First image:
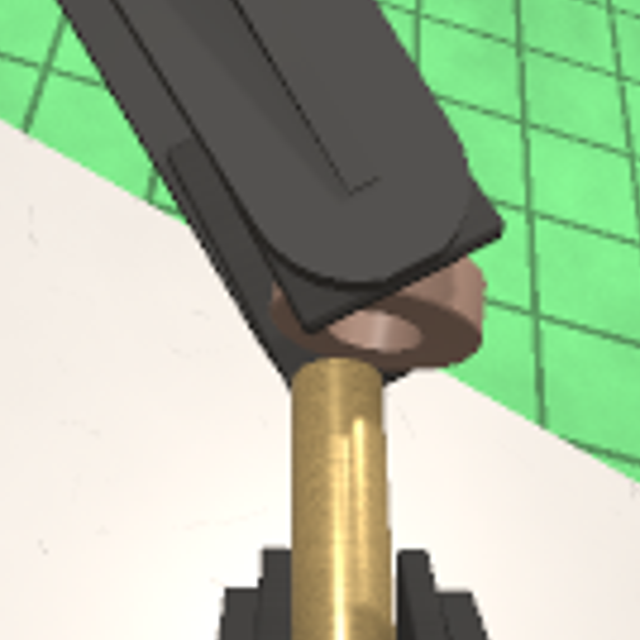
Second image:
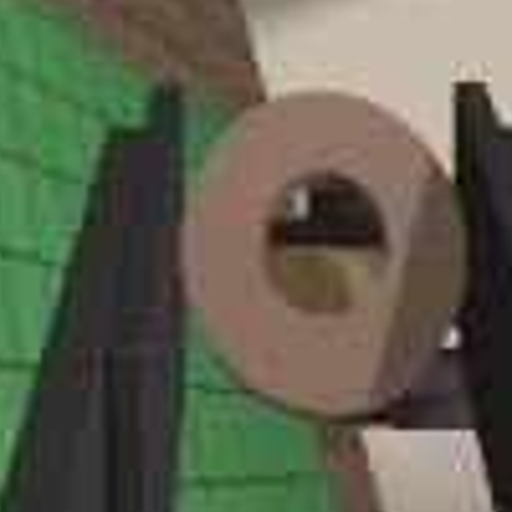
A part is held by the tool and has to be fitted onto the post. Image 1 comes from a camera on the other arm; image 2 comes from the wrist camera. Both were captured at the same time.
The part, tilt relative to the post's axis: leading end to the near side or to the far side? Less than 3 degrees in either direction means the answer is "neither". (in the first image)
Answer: Far side
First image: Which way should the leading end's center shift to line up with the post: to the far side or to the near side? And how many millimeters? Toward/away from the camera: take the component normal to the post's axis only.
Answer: 2.4 mm to the far side
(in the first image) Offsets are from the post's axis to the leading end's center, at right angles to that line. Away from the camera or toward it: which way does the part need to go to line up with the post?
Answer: away
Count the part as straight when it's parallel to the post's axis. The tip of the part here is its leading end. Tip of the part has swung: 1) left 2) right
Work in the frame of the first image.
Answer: 1
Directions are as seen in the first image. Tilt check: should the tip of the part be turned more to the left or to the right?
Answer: right
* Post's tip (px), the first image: (337, 382)
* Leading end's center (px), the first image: (374, 331)
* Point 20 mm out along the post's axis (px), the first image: (333, 200)
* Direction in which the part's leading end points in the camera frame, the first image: [-0.16, 0.80, -0.58]
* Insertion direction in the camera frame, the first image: [-0.01, 0.70, -0.72]
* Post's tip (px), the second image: (293, 309)
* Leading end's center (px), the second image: (321, 256)
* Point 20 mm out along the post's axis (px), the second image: (244, 318)
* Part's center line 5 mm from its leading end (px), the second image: (323, 243)
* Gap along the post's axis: 3.6 mm
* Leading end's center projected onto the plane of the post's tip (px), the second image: (327, 256)
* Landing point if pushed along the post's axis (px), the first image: (375, 367)
